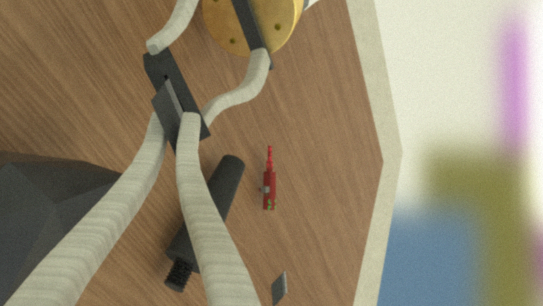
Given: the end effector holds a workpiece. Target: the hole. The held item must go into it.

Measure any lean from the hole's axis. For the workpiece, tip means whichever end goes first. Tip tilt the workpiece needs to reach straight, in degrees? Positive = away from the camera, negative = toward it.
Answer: -7.0°
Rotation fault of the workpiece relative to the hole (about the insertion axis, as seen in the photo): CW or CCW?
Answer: CW
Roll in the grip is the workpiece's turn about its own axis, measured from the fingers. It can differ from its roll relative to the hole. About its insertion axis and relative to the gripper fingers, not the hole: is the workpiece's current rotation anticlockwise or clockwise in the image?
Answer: anticlockwise
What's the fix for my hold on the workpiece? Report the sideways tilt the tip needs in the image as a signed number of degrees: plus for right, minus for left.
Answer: -11.4°
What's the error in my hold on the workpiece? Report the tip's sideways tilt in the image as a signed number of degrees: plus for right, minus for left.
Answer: 11.4°
